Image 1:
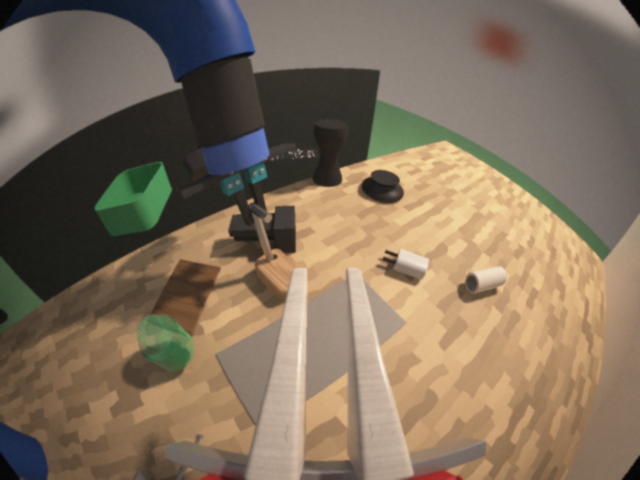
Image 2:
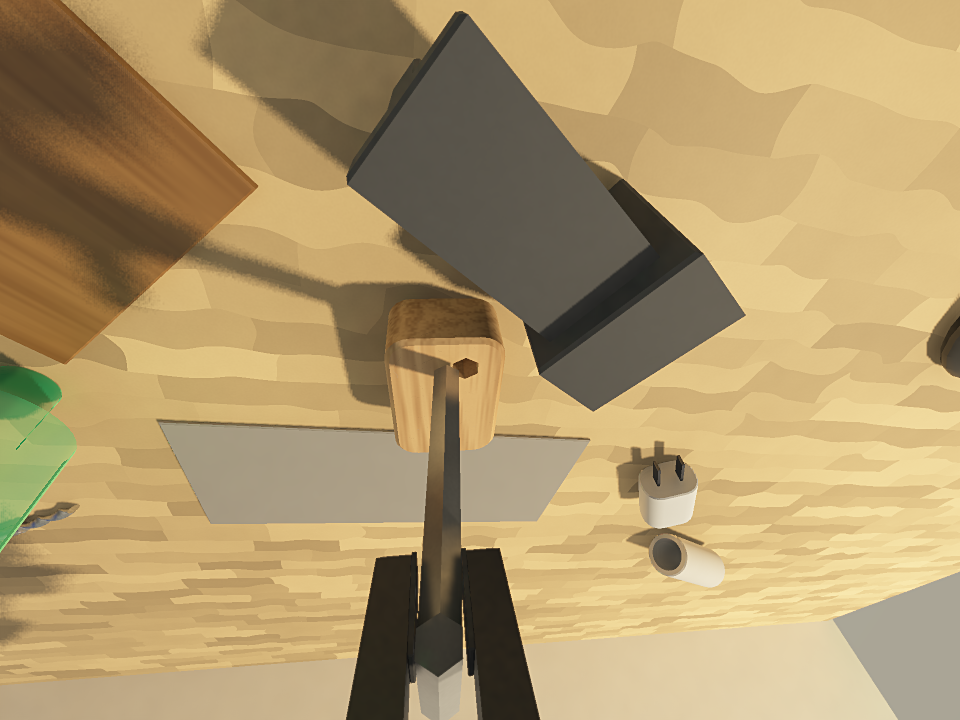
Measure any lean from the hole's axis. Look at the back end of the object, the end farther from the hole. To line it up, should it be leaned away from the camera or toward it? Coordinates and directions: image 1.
Toward it
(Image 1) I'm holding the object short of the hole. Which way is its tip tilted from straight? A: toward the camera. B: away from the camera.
A
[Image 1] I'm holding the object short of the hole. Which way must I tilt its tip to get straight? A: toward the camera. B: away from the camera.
B
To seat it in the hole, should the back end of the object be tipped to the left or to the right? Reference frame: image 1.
right
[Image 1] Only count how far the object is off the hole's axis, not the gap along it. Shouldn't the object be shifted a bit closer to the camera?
No
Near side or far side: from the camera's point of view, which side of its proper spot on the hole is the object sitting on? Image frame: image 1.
Near side
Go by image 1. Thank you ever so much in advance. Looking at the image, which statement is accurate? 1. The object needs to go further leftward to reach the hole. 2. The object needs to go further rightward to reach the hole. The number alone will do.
2
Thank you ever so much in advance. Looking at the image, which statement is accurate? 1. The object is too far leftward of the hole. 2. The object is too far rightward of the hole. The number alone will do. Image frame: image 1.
1
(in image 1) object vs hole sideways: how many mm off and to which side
5.3 mm, left
